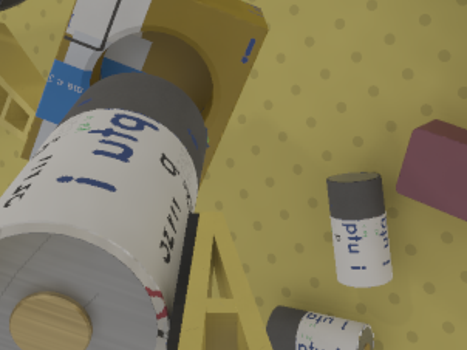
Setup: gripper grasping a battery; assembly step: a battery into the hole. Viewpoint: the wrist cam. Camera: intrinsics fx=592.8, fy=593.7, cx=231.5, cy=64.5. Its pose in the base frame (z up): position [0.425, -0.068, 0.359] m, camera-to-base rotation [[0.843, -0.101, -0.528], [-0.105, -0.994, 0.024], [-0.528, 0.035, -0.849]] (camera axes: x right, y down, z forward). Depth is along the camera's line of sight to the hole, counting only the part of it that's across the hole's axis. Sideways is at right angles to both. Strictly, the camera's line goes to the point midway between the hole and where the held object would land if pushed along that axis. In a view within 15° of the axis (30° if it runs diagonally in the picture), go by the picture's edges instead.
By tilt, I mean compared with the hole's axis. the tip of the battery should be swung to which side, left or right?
left
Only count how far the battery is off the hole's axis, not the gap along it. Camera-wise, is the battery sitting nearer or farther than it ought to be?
farther
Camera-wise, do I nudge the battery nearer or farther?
nearer
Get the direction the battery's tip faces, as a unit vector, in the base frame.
[-0.43, 0.33, -0.84]
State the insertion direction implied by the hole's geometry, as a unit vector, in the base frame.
[-0.50, 0.28, -0.82]
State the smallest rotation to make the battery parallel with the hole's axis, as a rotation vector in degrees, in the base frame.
[-2, 4, 3]
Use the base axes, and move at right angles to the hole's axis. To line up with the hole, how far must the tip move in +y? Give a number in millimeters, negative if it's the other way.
3.0
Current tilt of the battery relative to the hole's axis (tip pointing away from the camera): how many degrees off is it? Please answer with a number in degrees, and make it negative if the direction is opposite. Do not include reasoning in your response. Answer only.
-4.5
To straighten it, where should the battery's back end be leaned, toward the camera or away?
It should be leaned toward the camera.
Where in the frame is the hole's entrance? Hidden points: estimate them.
[150, 94]
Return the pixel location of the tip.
[137, 137]
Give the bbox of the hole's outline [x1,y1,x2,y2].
[87, 32, 213, 152]
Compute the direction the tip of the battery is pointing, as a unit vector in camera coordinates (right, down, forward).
[0.05, -0.31, 0.95]
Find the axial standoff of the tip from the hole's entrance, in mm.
23.7 mm
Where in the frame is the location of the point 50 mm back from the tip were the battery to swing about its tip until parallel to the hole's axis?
[93, 256]
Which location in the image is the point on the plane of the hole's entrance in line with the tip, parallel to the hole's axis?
[149, 105]
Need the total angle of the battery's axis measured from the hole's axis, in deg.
4.9 deg
